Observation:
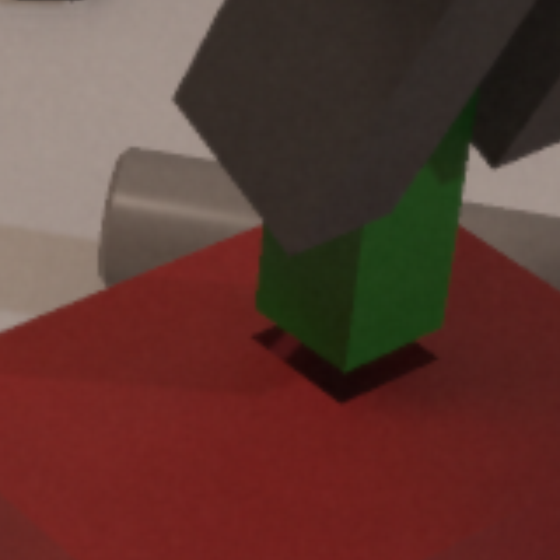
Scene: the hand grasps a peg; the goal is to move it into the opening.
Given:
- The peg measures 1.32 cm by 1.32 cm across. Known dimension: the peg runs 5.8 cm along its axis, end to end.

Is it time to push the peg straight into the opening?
Yes. It's lined up and straight, so push it straight in.
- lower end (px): (348, 318)
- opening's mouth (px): (344, 347)
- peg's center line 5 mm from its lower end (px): (353, 276)
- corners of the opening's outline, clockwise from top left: (249, 336), (347, 293), (440, 358), (340, 404)
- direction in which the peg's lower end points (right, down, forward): [-0.02, 0.80, 0.60]
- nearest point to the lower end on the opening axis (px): (348, 318)
